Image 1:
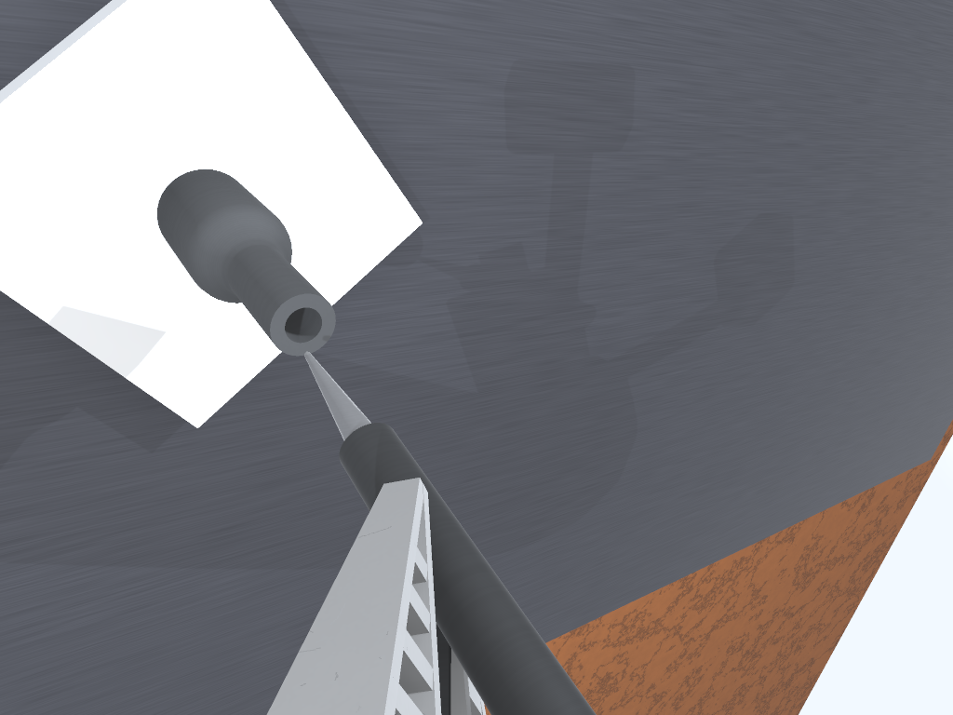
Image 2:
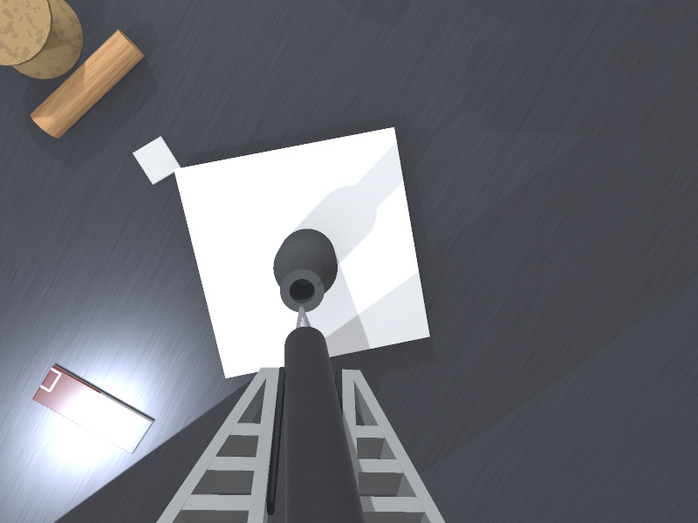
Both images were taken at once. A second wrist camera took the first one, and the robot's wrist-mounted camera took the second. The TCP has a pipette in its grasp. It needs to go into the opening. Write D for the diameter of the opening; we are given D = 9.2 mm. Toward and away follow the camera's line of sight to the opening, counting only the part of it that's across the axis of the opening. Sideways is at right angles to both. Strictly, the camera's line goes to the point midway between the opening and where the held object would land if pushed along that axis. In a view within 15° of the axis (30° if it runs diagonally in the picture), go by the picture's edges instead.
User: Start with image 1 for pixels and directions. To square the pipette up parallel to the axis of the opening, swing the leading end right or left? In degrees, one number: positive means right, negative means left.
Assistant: -4
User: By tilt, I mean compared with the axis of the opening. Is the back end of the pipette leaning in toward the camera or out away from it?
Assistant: away
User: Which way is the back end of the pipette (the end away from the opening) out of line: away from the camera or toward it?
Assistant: Away from the camera
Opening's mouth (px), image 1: x=303, y=325
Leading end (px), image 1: x=307, y=354
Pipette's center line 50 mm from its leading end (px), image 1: x=405, y=505
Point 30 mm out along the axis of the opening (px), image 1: x=357, y=386
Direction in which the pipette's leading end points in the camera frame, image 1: [-0.51, -0.54, 0.67]
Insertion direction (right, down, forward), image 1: [-0.55, -0.46, 0.70]
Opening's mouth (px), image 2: x=302, y=291
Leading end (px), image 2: x=301, y=308
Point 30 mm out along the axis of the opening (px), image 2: x=299, y=312
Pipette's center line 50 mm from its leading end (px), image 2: x=308, y=371
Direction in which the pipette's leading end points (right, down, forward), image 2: [-0.13, -0.22, 0.97]
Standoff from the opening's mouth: 0.011 m
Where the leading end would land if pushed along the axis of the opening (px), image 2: x=302, y=301
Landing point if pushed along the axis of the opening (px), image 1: x=290, y=334
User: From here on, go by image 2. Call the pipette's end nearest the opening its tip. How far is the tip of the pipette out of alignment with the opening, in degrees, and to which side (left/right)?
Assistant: 4 degrees, left
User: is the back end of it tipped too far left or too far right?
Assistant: right
